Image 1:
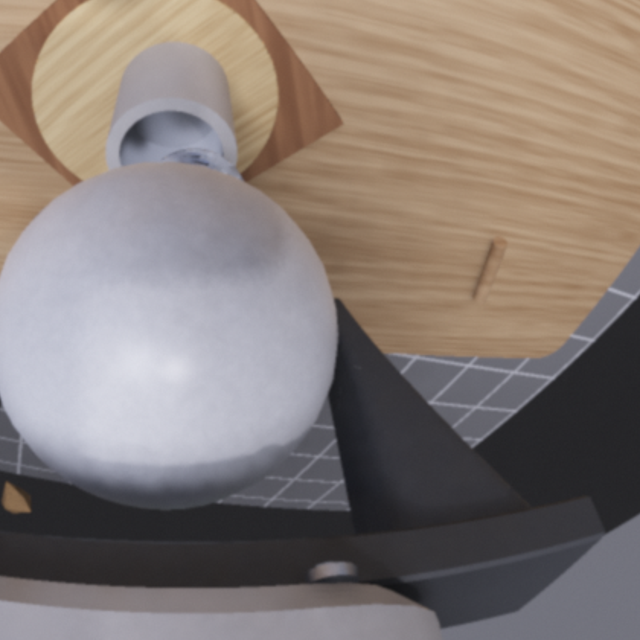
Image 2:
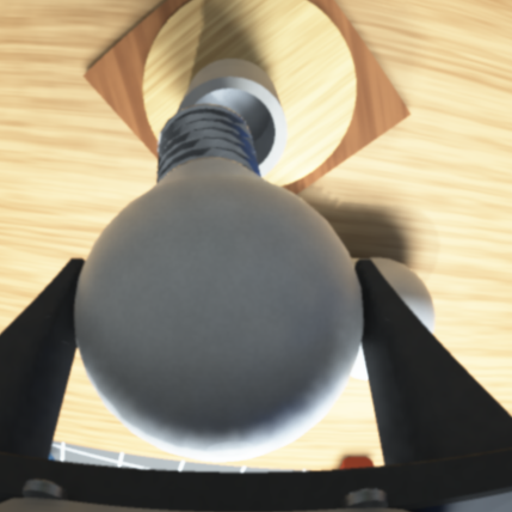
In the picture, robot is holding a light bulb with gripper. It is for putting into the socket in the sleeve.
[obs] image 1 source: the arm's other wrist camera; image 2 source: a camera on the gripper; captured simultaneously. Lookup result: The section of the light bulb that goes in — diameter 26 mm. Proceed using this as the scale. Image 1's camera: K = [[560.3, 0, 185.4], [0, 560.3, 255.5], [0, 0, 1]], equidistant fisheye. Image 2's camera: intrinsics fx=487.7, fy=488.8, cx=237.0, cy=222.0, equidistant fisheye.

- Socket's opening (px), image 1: (171, 156)
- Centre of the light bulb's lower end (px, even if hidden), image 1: (195, 196)
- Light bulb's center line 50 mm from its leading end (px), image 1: (169, 309)
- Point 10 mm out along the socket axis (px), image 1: (170, 178)
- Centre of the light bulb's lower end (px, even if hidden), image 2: (205, 142)
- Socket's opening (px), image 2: (229, 133)
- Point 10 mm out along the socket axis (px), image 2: (229, 143)
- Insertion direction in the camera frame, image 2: [0.01, -0.46, 0.89]
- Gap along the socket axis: 14.9 mm
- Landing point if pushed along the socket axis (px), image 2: (208, 127)
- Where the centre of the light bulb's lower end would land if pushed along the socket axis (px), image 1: (195, 162)
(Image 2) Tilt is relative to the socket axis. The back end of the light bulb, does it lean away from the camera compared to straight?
Yes
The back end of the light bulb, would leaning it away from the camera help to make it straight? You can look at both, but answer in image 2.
No
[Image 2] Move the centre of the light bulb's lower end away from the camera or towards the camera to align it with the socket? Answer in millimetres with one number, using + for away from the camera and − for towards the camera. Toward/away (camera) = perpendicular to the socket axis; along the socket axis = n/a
1.0
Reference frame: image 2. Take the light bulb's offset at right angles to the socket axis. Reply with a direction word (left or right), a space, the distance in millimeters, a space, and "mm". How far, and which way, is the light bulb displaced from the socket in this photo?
left 6.5 mm
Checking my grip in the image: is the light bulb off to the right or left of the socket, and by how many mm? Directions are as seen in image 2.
Left, 6.5 mm
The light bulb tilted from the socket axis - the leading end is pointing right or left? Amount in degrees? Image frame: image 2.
Left, 7.7°
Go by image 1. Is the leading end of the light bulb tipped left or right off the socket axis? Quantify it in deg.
Right, 5.8°
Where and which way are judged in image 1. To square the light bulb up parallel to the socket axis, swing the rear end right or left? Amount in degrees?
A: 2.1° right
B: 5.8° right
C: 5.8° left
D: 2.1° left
B
